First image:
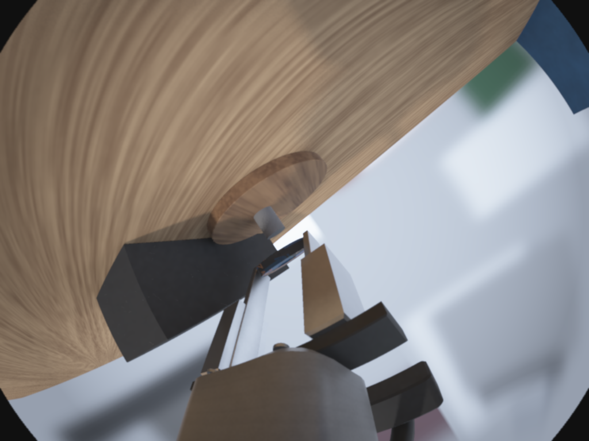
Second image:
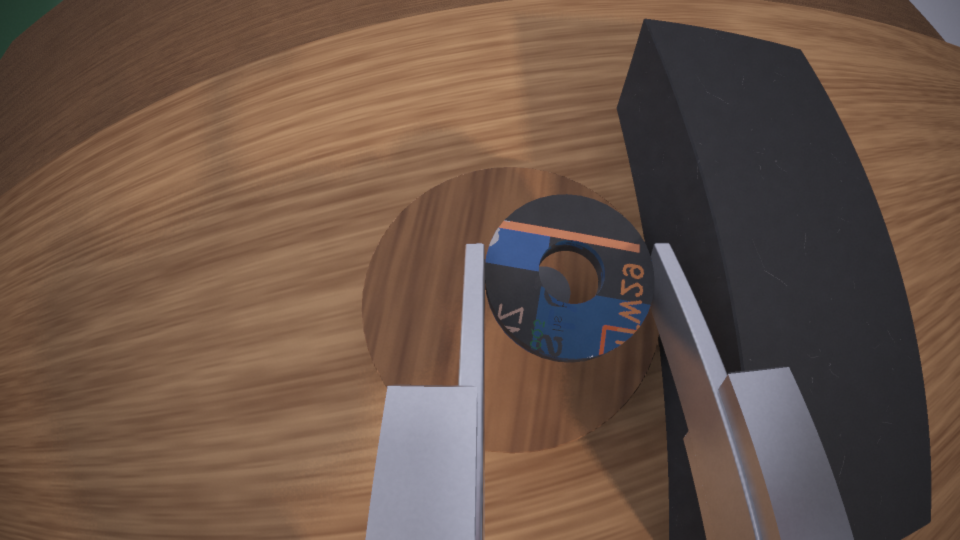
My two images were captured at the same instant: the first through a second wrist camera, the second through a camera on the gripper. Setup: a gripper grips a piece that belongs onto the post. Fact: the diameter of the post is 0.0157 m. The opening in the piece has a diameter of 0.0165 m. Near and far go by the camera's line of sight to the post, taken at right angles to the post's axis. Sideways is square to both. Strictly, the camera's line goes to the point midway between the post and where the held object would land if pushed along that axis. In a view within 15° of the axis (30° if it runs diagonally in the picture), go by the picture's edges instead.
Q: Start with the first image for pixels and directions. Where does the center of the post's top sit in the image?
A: (276, 233)
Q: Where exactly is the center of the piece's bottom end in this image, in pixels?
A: (281, 253)
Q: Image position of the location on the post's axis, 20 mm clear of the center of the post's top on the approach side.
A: (291, 255)
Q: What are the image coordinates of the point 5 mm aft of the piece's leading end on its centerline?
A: (285, 259)
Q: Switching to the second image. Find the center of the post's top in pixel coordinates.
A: (543, 291)
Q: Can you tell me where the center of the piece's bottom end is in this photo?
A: (567, 280)
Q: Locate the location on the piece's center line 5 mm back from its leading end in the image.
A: (570, 274)
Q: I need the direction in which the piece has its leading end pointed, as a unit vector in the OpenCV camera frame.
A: [0.02, 0.32, 0.95]
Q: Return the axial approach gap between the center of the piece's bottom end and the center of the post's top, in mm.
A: 14.3 mm
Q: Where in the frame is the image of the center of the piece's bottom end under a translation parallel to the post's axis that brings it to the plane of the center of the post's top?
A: (559, 298)
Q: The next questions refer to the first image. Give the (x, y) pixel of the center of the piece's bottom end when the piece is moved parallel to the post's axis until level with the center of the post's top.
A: (270, 237)
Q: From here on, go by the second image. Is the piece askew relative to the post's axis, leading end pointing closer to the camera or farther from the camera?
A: Farther
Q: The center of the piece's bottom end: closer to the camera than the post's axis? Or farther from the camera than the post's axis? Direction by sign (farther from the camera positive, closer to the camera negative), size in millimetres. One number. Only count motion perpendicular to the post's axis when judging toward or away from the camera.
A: -0.2
